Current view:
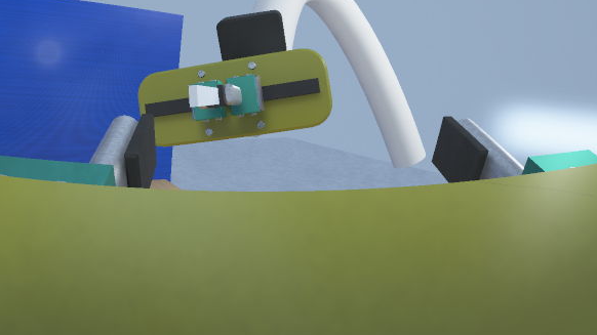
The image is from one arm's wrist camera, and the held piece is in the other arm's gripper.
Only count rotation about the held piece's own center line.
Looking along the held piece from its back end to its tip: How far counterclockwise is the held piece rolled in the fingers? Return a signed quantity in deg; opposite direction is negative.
4.9
